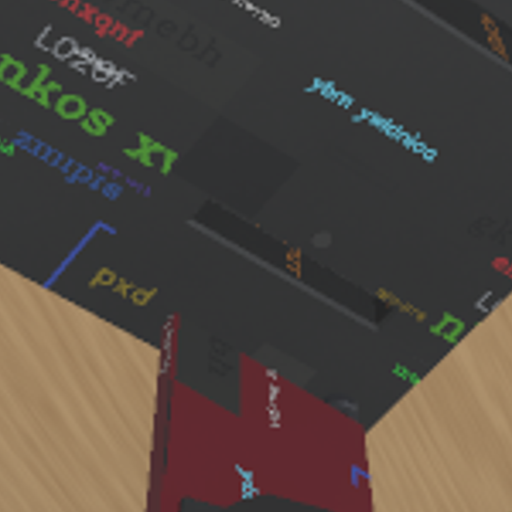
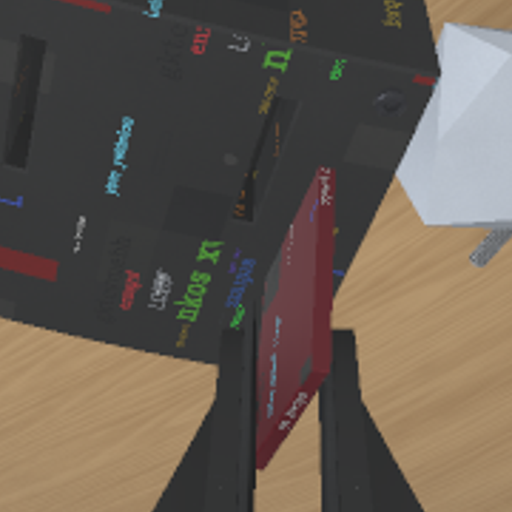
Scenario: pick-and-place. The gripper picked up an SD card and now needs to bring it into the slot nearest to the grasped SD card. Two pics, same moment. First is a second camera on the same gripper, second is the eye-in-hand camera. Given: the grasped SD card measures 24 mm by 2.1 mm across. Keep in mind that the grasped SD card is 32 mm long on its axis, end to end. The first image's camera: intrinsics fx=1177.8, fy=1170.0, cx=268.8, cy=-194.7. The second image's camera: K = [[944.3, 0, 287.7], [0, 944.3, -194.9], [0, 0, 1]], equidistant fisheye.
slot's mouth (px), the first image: (294, 267)
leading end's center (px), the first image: (264, 375)
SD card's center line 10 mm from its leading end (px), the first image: (266, 458)
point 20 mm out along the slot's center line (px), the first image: (299, 424)
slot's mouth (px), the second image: (264, 165)
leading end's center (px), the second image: (298, 226)
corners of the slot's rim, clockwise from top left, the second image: (276, 98), (299, 102), (253, 224), (232, 220)
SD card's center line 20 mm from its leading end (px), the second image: (291, 343)
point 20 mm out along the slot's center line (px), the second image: (260, 269)
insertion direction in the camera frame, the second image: [0.00, -0.36, 0.93]
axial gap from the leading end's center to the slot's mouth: 11 mm
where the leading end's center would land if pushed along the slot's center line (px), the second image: (298, 173)
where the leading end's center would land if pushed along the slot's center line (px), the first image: (265, 295)
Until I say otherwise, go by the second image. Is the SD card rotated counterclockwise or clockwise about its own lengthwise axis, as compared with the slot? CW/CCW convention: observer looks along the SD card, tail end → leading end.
clockwise
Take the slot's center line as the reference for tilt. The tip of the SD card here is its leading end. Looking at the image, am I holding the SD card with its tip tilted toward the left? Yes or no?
No
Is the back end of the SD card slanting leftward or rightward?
It slants leftward.
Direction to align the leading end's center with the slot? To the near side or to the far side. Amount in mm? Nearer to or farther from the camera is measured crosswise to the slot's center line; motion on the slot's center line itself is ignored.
near side, 2 mm
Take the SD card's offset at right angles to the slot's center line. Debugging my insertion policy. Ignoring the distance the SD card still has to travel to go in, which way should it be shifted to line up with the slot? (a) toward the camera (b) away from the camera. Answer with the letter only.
a
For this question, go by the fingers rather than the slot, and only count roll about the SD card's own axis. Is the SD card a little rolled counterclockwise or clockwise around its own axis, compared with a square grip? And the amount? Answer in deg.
clockwise, 17°
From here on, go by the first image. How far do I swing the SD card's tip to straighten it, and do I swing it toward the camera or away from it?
3°, toward the camera
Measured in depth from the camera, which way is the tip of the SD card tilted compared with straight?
Away from the camera
